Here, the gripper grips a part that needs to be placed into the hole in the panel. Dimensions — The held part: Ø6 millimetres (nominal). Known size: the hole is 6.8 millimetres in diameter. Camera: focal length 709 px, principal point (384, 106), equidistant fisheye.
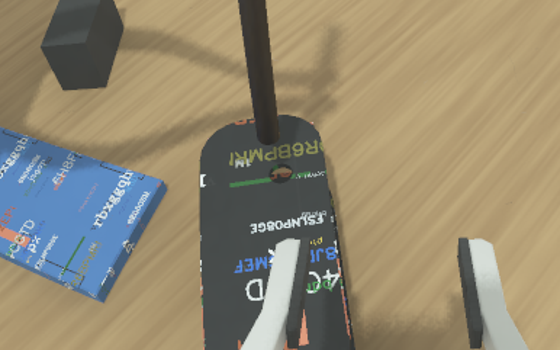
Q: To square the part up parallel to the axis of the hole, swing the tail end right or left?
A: left
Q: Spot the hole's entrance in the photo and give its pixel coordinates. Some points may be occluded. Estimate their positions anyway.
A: (280, 173)
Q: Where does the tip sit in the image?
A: (268, 136)
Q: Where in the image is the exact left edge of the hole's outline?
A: (269, 176)
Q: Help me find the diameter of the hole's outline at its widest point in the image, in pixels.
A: 24 px
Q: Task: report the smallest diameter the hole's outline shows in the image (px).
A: 19 px
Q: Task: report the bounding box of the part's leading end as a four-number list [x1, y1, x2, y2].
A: [257, 127, 279, 145]
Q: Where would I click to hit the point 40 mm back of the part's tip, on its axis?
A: (253, 18)
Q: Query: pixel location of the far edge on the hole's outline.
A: (278, 164)
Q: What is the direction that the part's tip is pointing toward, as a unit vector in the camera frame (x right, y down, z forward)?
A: [-0.04, 0.67, 0.74]
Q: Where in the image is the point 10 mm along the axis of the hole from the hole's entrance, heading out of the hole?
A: (274, 152)
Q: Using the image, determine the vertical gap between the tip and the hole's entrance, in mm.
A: 19 mm
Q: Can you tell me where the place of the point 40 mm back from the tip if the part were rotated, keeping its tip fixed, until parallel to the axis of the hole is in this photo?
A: (238, 22)
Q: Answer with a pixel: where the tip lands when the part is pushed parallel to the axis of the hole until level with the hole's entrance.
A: (279, 177)
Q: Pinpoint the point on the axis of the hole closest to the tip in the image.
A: (269, 132)
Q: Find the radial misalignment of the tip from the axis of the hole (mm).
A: 1 mm
